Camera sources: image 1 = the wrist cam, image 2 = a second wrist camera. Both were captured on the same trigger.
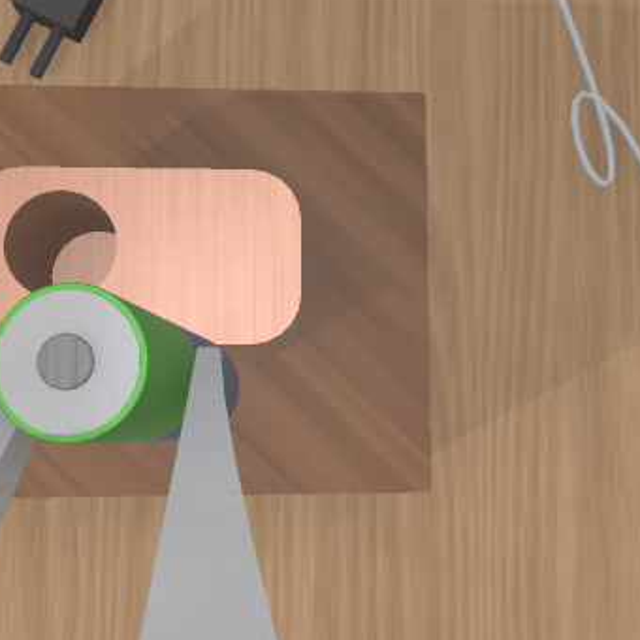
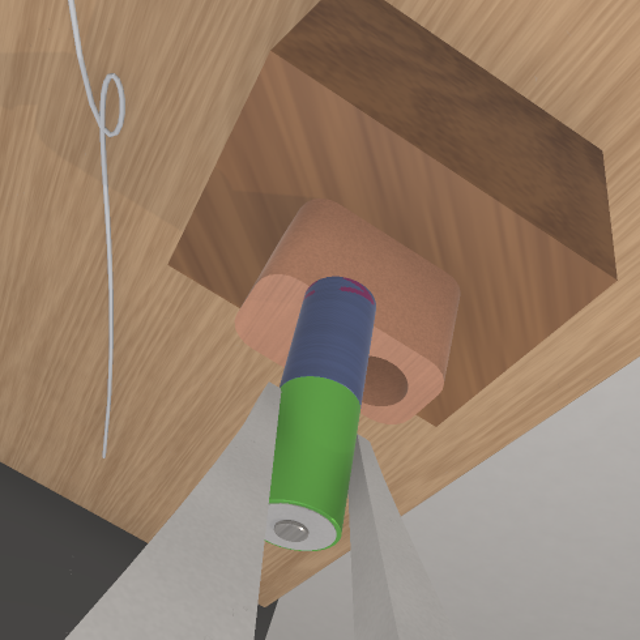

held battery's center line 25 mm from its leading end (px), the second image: (326, 368)
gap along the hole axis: 11 mm

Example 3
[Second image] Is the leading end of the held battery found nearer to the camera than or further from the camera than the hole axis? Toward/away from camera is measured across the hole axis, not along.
nearer

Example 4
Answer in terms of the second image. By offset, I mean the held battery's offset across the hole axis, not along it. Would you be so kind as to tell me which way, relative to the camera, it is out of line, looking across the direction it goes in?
Toward the camera
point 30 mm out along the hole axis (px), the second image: (352, 451)
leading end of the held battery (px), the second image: (340, 303)
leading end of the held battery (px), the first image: (187, 388)
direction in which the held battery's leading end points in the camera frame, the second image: [0.17, -0.68, 0.72]
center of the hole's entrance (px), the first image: (60, 244)
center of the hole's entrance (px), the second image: (373, 381)
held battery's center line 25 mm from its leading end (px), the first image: (156, 381)
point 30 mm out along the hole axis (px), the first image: (23, 213)

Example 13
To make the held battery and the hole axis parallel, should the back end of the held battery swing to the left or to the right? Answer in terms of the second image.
left

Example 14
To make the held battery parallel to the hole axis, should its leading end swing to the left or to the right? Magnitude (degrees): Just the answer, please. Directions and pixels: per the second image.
7° right
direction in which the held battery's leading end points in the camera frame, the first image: [0.05, 0.09, 0.99]
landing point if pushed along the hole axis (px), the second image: (348, 281)
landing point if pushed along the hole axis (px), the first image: (192, 390)

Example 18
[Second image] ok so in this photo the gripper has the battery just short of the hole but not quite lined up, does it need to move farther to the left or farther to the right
farther to the right

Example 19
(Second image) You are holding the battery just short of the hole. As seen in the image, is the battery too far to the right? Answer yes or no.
No

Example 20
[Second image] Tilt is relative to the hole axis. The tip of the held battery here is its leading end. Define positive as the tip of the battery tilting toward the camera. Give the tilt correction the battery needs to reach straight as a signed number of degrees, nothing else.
-2

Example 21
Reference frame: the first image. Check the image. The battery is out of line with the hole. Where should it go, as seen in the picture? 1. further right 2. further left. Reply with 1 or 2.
2

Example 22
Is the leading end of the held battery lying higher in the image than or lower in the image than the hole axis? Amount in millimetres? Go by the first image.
31 mm lower

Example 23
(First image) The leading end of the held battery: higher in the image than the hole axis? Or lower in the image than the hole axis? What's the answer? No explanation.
lower
